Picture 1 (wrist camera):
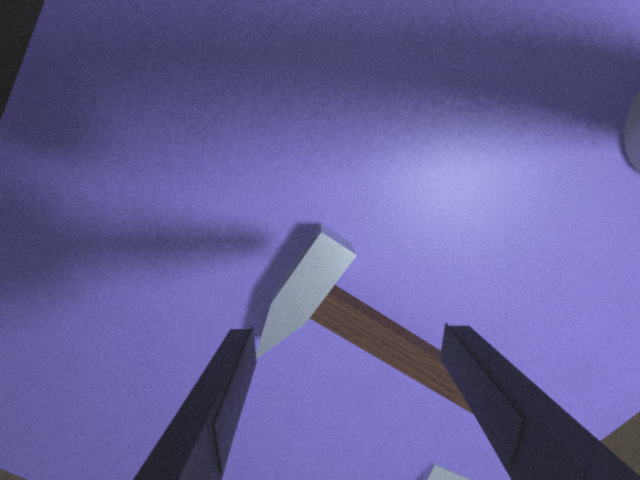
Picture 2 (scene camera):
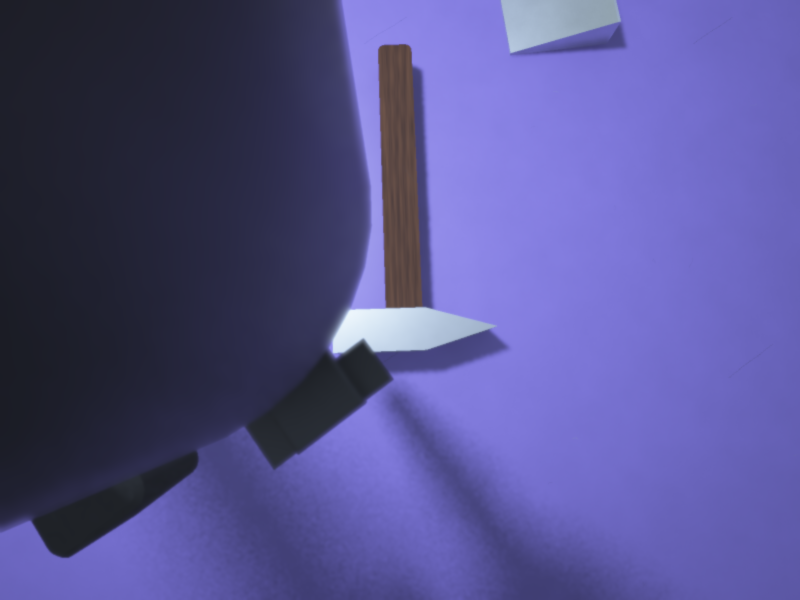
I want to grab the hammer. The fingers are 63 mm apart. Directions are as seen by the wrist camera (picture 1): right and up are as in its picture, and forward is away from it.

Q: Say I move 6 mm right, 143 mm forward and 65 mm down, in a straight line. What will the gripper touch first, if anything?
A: The hammer
